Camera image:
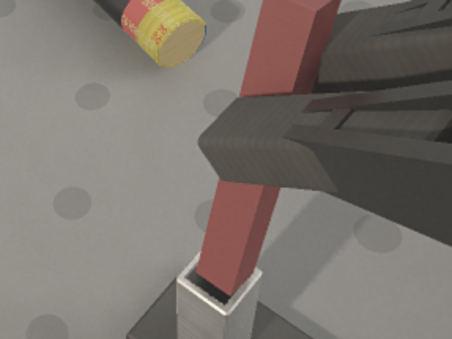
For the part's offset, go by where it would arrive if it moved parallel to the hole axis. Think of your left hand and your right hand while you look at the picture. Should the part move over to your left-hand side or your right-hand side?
It should move over to the left-hand side.

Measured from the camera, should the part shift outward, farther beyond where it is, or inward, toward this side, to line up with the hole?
Outward

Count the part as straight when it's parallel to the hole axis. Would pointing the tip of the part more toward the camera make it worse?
Yes

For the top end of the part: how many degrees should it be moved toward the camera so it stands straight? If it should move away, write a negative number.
+14.9°

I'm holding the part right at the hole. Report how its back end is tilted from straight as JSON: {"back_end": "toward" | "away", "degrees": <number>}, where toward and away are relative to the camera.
{"back_end": "away", "degrees": 14.9}

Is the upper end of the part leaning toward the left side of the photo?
No

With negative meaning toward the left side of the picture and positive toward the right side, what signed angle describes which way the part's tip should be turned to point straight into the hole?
+6.8°
